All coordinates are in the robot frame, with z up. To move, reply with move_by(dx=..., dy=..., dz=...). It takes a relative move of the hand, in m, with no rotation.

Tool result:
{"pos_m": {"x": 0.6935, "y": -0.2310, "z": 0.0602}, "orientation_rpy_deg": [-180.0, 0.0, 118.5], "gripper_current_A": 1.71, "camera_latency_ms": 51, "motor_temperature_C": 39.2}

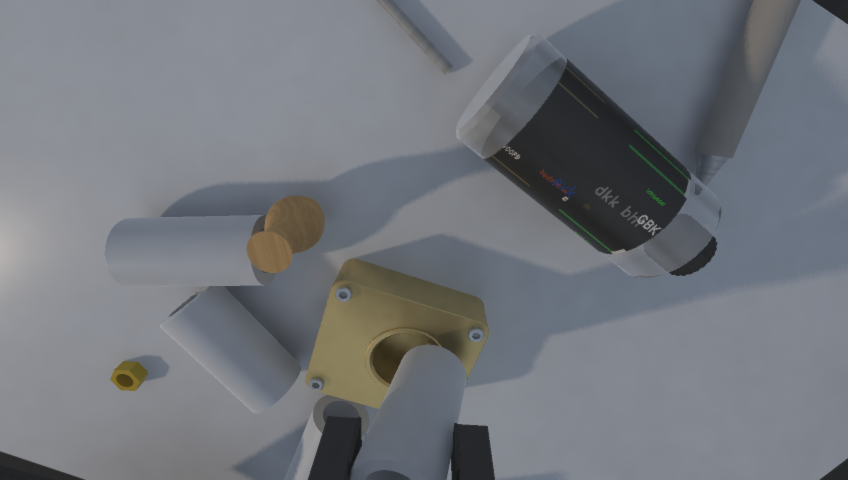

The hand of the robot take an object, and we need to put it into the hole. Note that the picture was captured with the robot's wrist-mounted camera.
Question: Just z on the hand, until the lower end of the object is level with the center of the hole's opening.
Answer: move_by(dx=0.0000, dy=0.0000, dz=-0.0053)
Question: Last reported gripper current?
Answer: 1.71 A
